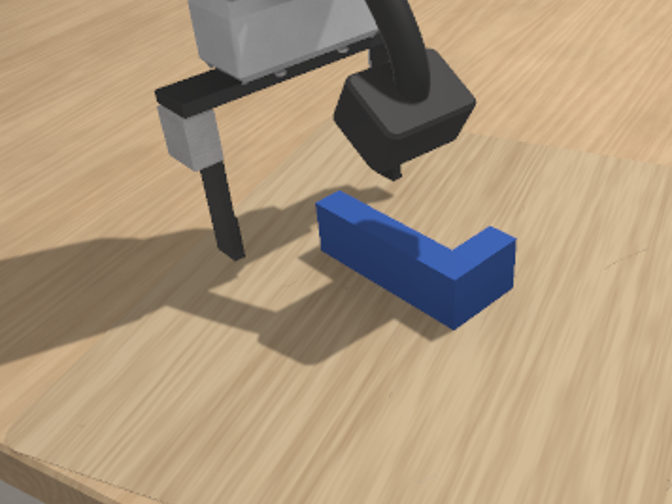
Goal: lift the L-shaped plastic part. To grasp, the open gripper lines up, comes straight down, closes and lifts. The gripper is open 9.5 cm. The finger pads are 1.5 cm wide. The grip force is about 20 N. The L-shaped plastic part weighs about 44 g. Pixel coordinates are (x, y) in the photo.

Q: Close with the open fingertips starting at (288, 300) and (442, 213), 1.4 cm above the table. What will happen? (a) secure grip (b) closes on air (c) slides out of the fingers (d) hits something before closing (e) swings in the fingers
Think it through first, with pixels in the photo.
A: Way in: clear.
The fingers overlap it by 1.4 cm from their tips.
Width at the pads: 1.6 cm
Once gripped, the pads press on it head-on.
Weight: about 44 g
Center of mass: (413, 259), 1.8 cm horizontally from the middle of where it's gripped
The pads can hold that.
Answer: a
